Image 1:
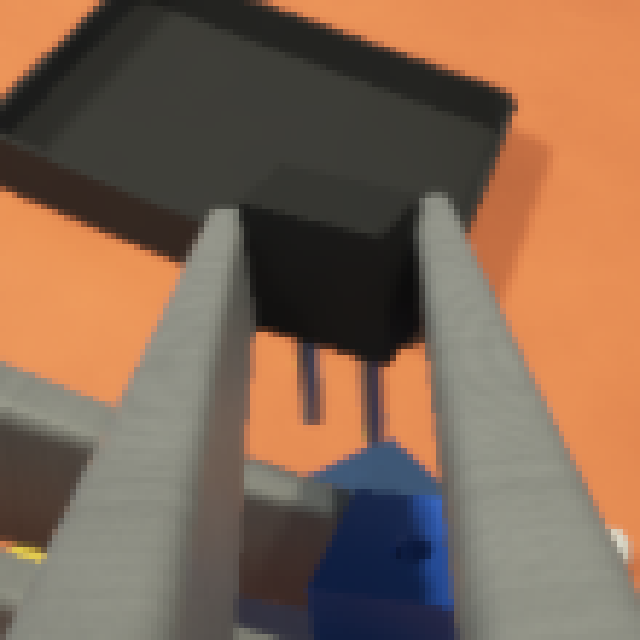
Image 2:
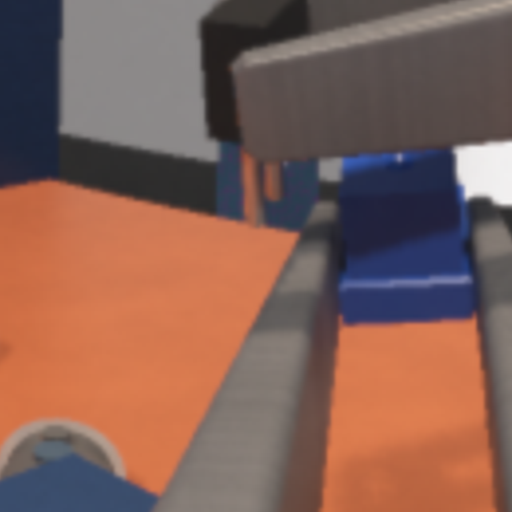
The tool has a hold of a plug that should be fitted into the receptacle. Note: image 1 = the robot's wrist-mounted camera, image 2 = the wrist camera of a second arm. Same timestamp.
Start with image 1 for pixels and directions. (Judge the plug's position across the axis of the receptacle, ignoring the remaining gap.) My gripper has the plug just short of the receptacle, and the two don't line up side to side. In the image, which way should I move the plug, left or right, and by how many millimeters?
Right, 10.5 mm

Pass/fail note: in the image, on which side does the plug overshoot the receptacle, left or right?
Left

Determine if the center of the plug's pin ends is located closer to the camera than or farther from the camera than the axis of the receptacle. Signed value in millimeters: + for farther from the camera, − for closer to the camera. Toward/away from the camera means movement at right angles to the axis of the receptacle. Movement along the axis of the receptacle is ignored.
23.0

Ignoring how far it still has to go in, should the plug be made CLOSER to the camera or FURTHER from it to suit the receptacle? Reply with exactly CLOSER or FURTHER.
CLOSER

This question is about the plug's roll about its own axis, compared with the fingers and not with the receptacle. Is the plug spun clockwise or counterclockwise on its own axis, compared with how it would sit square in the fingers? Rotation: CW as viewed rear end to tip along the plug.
clockwise

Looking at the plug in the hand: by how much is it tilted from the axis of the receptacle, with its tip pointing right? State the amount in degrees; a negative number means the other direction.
-2

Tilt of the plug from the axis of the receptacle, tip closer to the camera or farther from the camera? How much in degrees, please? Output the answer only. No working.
5° farther

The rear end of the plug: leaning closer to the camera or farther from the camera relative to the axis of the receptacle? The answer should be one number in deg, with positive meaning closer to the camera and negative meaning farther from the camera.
5

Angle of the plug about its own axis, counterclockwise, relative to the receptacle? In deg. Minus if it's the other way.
-12

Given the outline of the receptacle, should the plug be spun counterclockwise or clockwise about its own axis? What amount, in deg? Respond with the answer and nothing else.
12° counterclockwise

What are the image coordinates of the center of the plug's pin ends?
(344, 426)

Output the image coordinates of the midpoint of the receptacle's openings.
(452, 550)

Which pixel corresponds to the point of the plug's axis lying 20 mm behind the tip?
(334, 284)

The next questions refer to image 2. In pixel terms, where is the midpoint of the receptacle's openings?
(399, 150)

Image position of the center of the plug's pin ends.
(266, 208)

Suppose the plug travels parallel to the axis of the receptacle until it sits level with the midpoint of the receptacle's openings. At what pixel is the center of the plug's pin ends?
(267, 214)

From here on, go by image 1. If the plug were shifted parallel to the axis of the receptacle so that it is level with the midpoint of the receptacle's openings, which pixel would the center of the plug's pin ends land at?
(344, 434)
